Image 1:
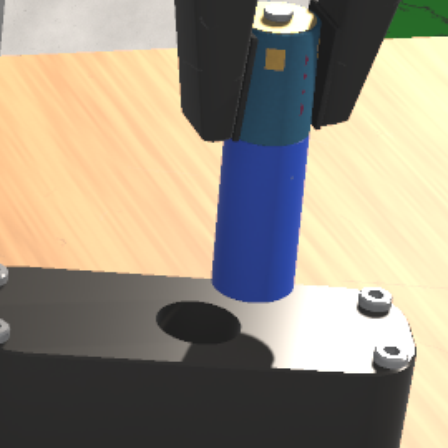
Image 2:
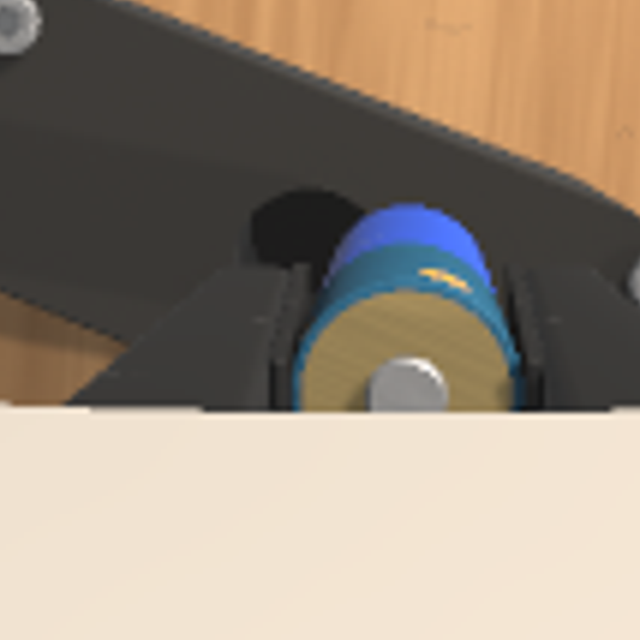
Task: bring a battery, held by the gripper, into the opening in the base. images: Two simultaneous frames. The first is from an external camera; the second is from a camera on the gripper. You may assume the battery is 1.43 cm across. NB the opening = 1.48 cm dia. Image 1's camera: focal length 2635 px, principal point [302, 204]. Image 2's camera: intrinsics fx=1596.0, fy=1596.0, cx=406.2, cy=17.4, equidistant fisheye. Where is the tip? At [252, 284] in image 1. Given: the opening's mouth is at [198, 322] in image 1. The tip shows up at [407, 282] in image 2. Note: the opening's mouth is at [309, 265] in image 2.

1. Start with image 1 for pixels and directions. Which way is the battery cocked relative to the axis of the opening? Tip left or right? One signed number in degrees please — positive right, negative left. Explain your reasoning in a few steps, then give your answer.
Tip at [252, 284]
50 mm back along its center line: [277, 16]
If it were straight, that would be at [291, 17]
The difference has a component of 14.0 px left
At about 6.12 px/mm, that's 14.0 / 6.12 = 2.3 mm
Its rear end leans asin(2.3 / 50) = 3° that way, so its tip points right
=> 3
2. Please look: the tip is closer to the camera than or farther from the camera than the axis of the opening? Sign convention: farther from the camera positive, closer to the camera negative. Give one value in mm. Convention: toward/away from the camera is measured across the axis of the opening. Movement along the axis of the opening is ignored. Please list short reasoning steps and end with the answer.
Tip at [252, 284], opening at [198, 322]
Gap along the axis ≈ 6.6 mm
Pushed straight in, it lands at [247, 317]
Its miss has a component of 11.7 px farther from the camera
Scale that way ≈ 2.84 px/mm
Offset = 11.7 / 2.84 = 4.1 mm
=> 4.1
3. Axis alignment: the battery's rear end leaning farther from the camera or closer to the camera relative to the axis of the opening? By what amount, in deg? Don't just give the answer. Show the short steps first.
Tip at [252, 284]
50 mm back along its center line: [277, 16]
If it were straight, that would be at [291, 17]
The difference has a component of 0.9 px closer to the camera
At about 2.35 px/mm, that's 0.9 / 2.35 = 0.4 mm
Its rear end leans asin(0.4 / 50) = 0° that way
=> 0°
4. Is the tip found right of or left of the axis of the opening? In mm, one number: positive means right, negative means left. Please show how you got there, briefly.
Tip at [252, 284], opening at [198, 322]
Gap along the axis ≈ 6.6 mm
Pushed straight in, it lands at [247, 317]
Its miss has a component of 47.7 px right
Scale that way ≈ 5.81 px/mm
Offset = 47.7 / 5.81 = 8.2 mm
=> 8.2
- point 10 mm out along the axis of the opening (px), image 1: [205, 271]
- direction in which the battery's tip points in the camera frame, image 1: [-0.09, 0.89, 0.45]
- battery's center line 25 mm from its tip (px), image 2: [407, 327]
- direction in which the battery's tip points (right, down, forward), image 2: [0.00, 0.03, 1.00]
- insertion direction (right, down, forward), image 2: [-0.04, 0.01, 1.00]
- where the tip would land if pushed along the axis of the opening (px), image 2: [404, 271]
